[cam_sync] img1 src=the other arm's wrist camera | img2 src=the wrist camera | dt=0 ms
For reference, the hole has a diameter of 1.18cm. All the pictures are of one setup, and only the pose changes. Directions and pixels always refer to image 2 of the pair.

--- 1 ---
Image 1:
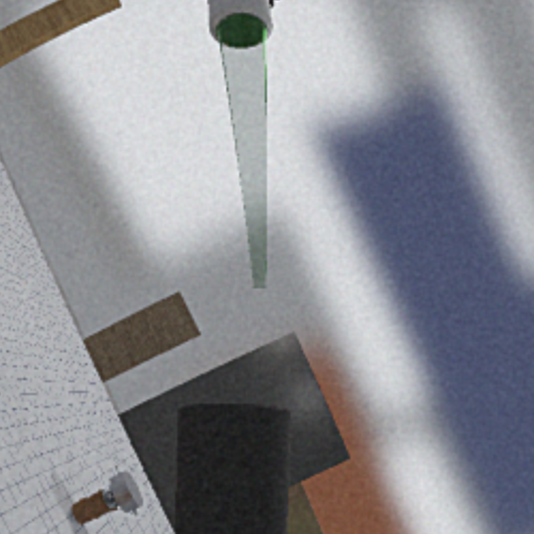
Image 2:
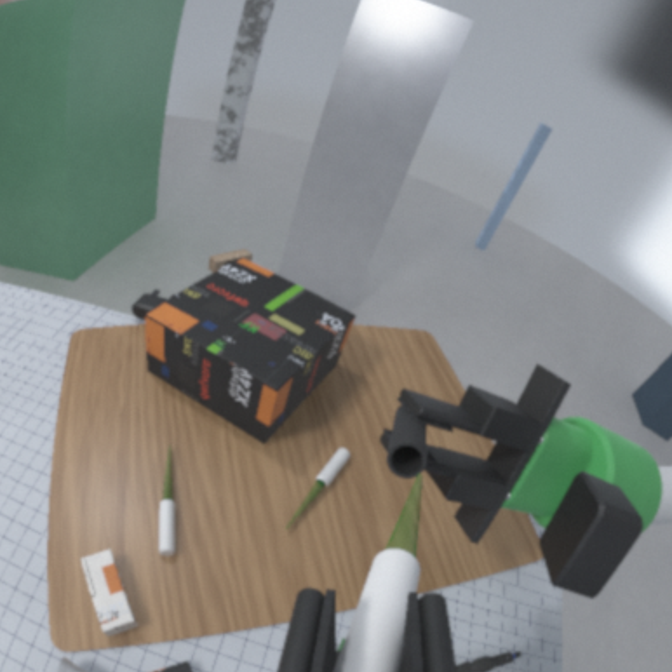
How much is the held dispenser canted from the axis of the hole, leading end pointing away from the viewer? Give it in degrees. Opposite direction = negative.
0
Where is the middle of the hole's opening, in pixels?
(406, 460)
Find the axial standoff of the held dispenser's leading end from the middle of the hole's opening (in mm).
15.6 mm

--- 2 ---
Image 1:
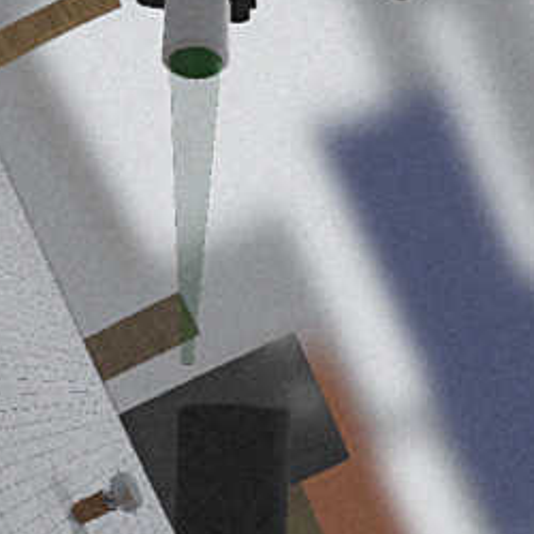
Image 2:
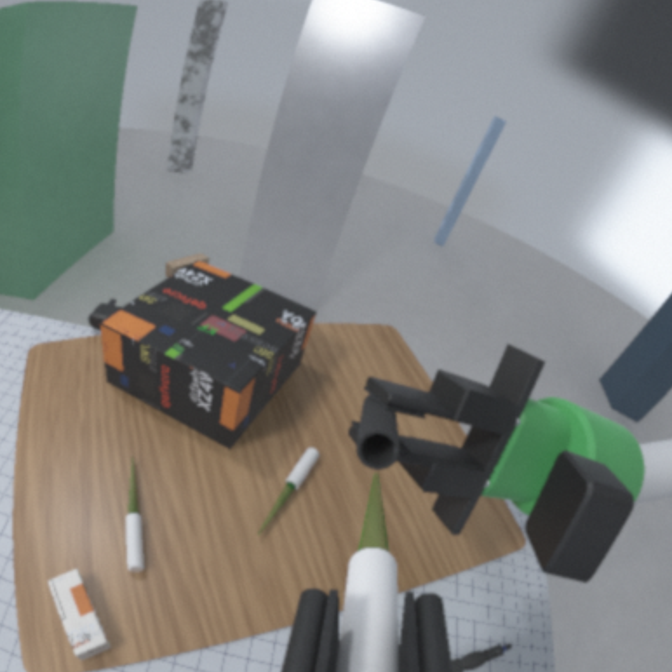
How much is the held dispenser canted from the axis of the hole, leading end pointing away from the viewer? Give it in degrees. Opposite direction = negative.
0
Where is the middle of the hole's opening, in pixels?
(378, 450)
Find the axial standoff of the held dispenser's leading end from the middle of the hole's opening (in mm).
5.6 mm

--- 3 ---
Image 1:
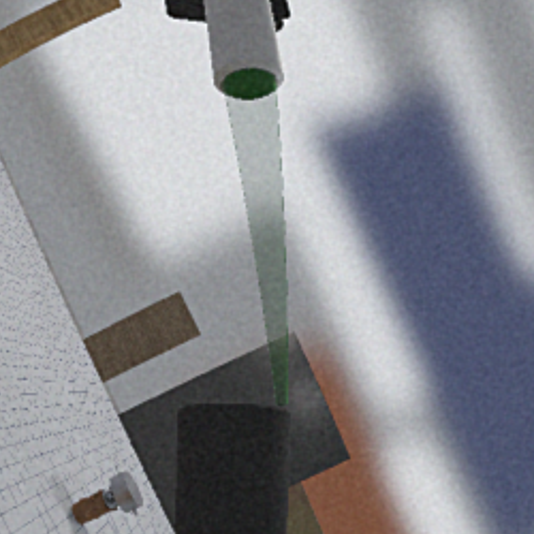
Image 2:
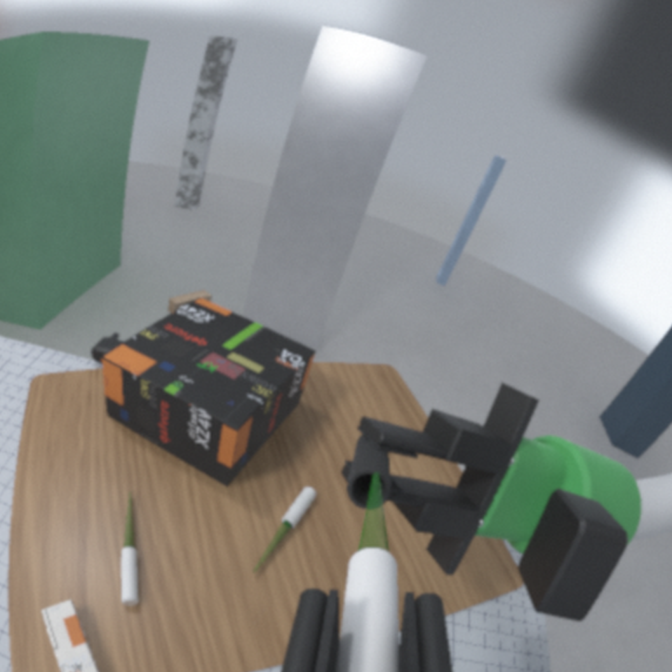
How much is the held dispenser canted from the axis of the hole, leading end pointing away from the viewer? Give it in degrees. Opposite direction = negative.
-5
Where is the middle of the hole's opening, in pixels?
(368, 490)
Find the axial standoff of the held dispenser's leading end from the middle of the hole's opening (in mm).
0.6 mm

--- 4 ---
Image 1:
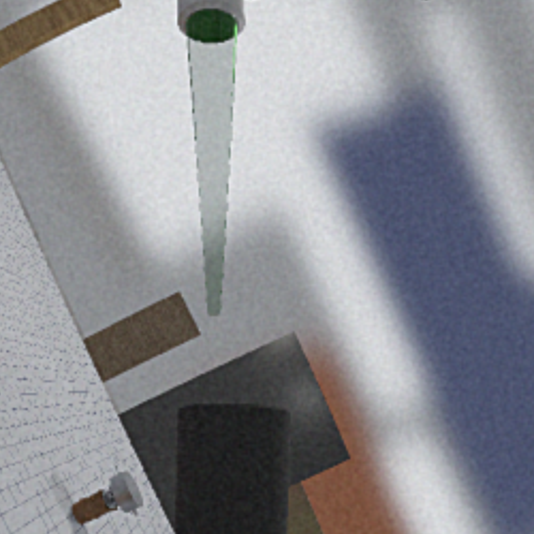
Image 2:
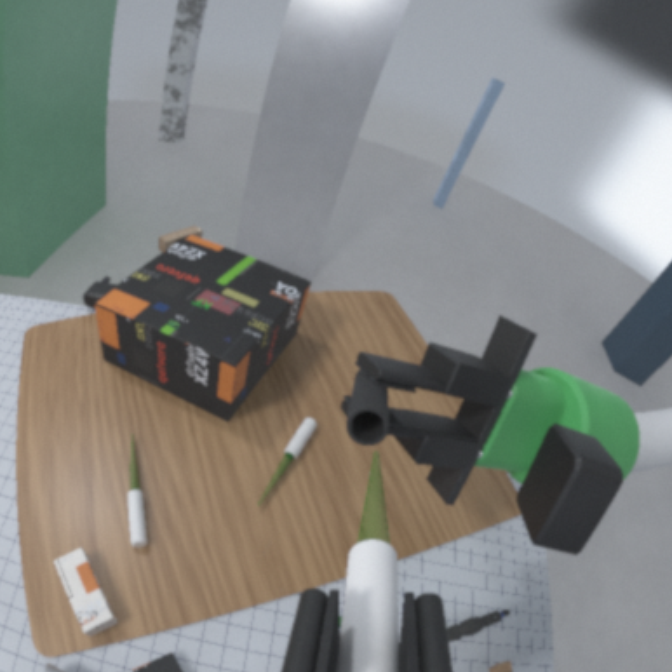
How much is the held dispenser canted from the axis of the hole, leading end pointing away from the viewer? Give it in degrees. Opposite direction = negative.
-1
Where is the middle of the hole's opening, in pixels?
(367, 427)
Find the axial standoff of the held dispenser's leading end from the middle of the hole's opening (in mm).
11.6 mm

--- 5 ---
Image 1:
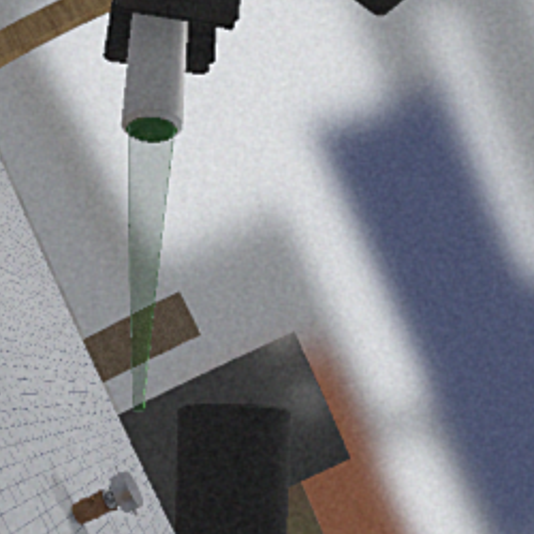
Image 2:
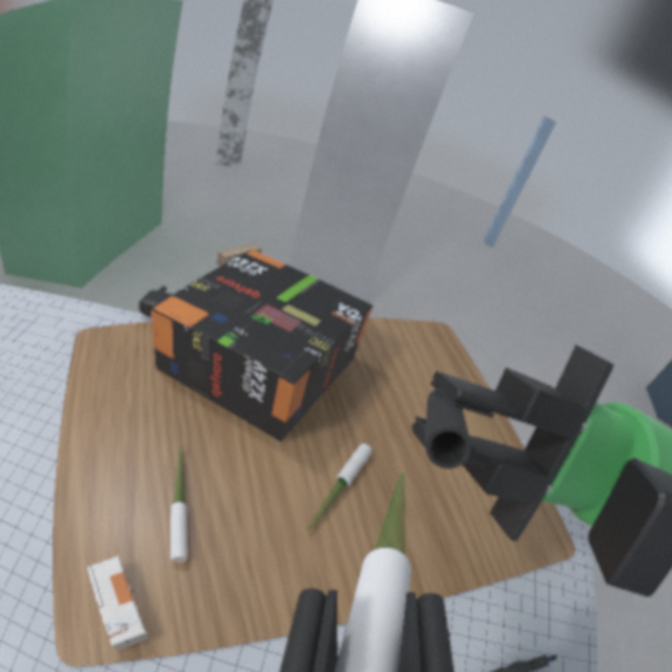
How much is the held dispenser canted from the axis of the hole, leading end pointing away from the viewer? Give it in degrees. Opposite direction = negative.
0
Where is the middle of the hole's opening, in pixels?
(448, 448)
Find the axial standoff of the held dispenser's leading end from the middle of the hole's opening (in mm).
0.2 mm
